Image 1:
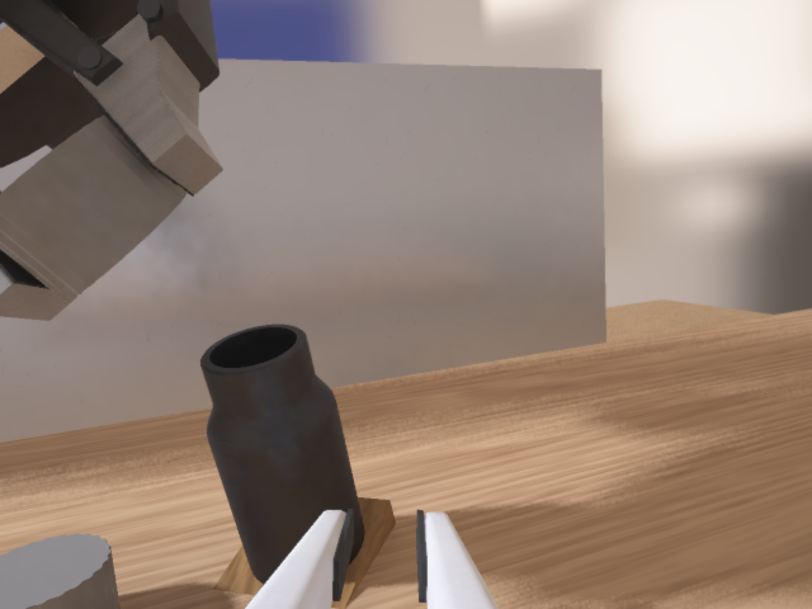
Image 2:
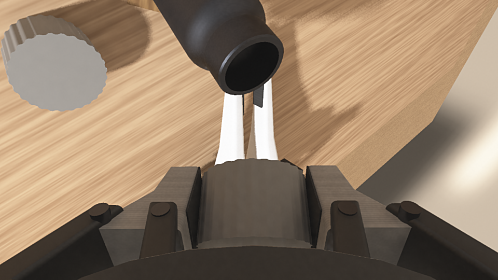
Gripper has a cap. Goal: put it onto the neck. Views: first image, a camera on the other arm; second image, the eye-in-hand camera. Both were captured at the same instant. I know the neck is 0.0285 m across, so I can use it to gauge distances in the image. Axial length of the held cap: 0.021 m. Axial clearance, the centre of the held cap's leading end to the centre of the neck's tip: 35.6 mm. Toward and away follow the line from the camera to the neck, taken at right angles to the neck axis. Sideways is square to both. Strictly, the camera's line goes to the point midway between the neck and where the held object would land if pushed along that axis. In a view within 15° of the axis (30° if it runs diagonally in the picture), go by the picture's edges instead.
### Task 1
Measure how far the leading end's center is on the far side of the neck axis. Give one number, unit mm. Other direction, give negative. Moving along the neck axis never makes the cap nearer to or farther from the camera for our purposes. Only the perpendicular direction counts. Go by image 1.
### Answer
-8.5
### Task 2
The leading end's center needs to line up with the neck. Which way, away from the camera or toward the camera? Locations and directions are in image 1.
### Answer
away
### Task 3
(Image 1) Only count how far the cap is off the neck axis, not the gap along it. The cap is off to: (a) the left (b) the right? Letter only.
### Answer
a
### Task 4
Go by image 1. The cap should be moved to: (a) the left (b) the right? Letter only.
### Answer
b
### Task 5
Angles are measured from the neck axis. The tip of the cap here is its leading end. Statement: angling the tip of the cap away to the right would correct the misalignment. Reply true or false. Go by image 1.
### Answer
false
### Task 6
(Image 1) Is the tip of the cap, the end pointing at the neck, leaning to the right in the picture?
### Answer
Yes
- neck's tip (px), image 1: (253, 346)
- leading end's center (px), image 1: (127, 245)
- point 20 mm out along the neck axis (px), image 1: (234, 276)
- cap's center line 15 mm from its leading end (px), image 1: (70, 192)
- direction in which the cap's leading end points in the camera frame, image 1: [0.59, 0.68, 0.44]
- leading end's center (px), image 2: (253, 180)
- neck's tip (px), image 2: (252, 68)
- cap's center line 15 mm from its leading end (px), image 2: (253, 225)
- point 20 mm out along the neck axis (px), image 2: (281, 106)
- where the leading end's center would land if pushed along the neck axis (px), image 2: (208, 105)
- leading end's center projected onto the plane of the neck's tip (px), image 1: (175, 384)
